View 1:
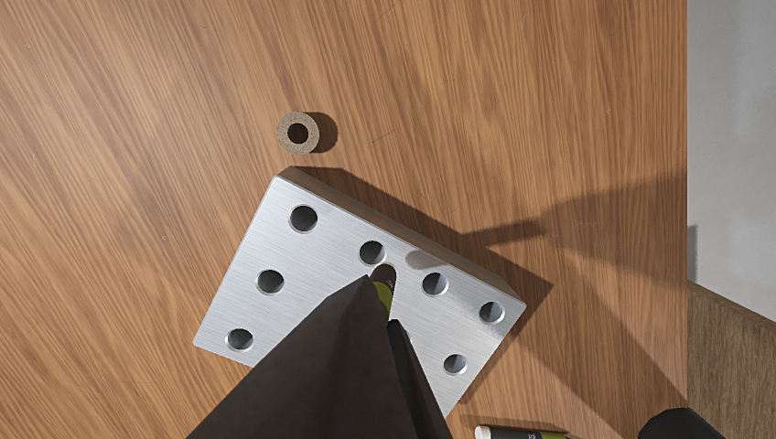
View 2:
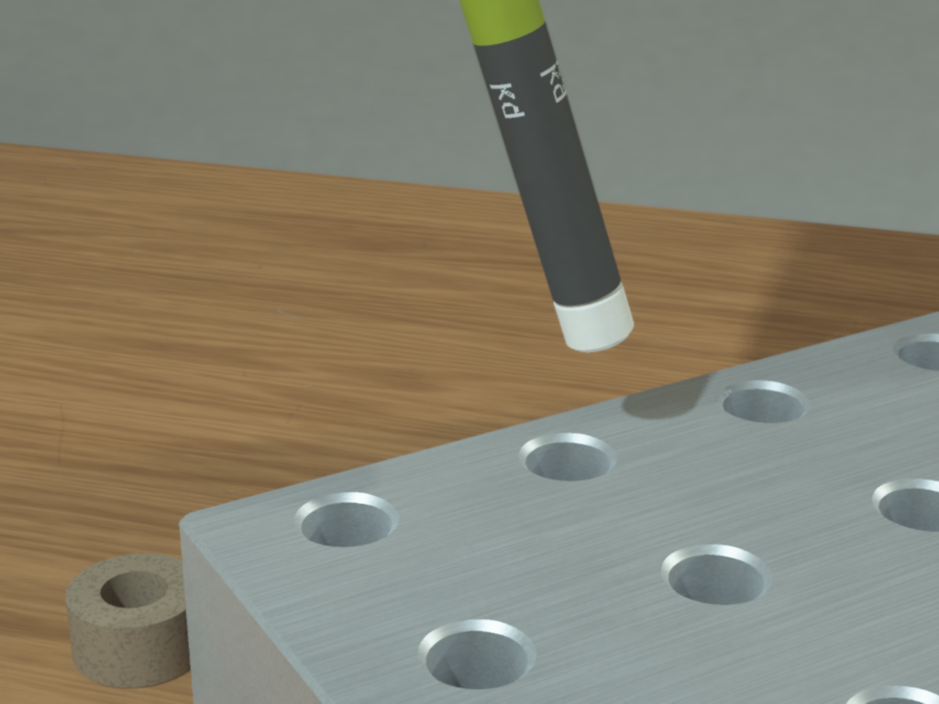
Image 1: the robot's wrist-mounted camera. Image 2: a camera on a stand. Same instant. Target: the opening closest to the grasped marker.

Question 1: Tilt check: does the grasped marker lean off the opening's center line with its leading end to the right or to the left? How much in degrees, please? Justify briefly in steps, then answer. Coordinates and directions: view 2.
Leading end at (601, 337)
50 mm back along its center line: (516, 57)
If it were straight, that would be at (612, 44)
The difference has a component of 95.8 px to the left
At about 6.47 px/mm, that's 95.8 / 6.47 = 14.8 mm
Its back end leans asin(14.8 / 50) = 17° that way, so its leading end points to the right
So: 17° right
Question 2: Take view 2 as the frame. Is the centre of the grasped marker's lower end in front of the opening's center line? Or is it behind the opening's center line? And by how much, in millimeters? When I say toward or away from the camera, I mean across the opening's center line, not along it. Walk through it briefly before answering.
View 2: leading end at (601, 337), opening at (568, 456)
View 1: leading end at (385, 272), opening at (372, 253)
Let g be the gap along the axis, d the offset away from view 2's camera, and s the offset to the right in view 2
s ≈ 4.9 mm
In view 2 it looks 19.9 mm out along the axis: 0.87 g + 0.49 d = 19.9
In view 1 it looks 5.7 mm across the axis (right is positive): 0.93 d + 0.36 s = 5.7
Solving: g = 20.5 mm, d = 4.2 mm
So: 4.2 mm behind
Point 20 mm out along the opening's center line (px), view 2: (571, 350)
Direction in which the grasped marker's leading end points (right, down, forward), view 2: [0.29, 0.87, 0.40]
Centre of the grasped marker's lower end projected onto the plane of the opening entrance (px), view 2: (597, 445)
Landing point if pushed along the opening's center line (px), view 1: (382, 257)
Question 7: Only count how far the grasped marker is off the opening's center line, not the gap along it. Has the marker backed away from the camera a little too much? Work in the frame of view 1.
Yes
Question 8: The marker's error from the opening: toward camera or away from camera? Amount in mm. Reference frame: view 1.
Away from camera, 3.2 mm.
